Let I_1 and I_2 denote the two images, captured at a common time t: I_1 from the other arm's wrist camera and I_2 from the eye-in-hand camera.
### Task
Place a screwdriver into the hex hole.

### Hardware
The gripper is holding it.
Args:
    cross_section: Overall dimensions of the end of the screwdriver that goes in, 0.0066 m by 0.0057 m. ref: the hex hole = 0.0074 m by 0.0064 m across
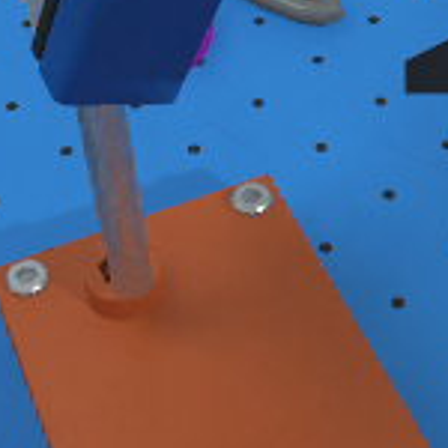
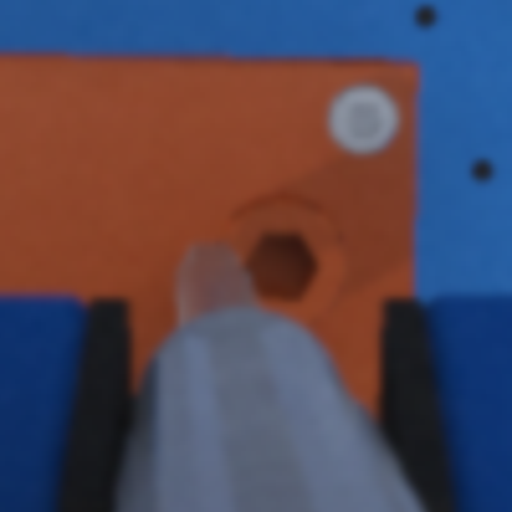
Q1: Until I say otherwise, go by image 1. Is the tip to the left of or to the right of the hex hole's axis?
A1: Right

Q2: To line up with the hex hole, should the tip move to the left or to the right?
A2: Left

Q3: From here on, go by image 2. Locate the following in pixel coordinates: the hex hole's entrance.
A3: (281, 267)

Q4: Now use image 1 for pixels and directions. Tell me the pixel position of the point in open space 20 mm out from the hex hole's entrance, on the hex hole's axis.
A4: (107, 185)

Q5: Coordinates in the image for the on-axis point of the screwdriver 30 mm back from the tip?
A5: (107, 146)

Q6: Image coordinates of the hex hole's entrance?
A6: (120, 267)

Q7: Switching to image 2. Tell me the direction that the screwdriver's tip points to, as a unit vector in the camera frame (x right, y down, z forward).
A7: [-0.07, -0.04, 1.00]

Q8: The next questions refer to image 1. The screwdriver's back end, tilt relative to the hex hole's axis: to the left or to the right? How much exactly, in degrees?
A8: Left, 1°

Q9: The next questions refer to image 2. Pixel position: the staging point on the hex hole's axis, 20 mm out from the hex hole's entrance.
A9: (285, 309)

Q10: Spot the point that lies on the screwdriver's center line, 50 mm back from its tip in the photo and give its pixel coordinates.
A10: (240, 413)

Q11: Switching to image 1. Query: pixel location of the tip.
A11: (133, 285)

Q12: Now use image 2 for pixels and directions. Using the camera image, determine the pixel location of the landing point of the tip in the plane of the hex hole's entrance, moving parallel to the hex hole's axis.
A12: (211, 266)

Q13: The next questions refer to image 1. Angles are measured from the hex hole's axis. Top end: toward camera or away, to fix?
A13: toward

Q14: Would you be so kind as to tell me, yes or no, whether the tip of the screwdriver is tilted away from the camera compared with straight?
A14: No

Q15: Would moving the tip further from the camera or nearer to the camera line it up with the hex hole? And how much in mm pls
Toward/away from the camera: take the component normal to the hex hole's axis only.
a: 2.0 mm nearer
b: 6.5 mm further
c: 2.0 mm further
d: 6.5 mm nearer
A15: b

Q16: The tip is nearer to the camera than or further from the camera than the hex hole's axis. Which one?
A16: Nearer

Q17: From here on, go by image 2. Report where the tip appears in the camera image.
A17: (210, 272)

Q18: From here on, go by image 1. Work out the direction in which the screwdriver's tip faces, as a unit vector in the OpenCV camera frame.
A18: [0.02, 0.74, 0.67]

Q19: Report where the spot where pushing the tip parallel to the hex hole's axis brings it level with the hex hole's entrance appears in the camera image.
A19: (135, 297)

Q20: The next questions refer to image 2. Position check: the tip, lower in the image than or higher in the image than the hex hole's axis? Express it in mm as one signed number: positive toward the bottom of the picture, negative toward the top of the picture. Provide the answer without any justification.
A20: 0.0
